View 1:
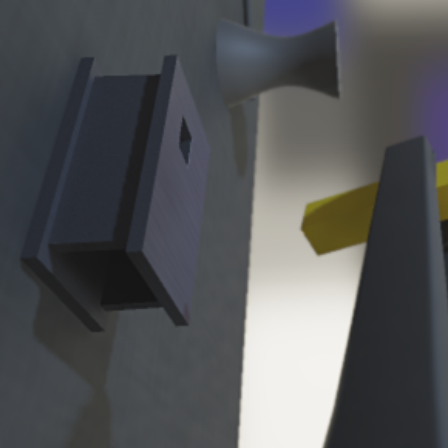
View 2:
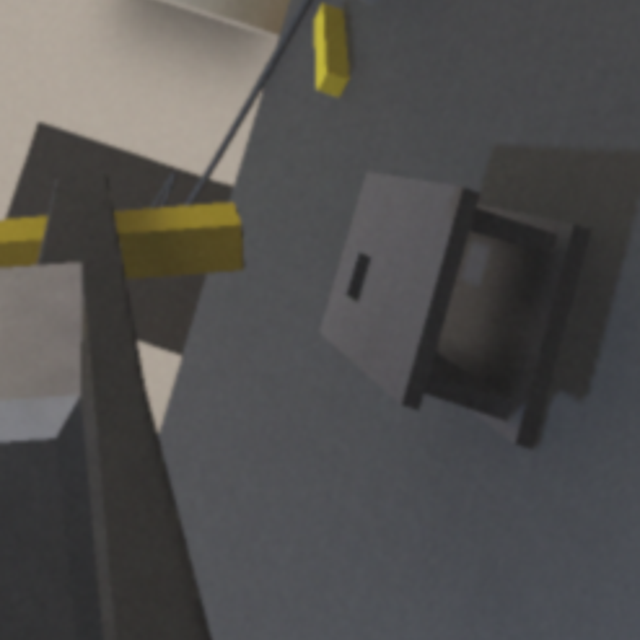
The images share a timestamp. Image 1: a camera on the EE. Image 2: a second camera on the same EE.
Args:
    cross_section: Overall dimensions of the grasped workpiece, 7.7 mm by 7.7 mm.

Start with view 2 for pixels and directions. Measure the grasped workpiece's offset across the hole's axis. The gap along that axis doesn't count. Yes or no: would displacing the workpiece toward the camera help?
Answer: No
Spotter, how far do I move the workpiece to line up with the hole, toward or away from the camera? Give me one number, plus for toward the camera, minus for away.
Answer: -22.9 mm
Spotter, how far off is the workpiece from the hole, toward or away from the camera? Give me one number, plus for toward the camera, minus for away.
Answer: +22.9 mm
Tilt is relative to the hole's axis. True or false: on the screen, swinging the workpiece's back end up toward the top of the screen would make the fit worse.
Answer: False
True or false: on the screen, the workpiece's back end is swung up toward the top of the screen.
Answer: False
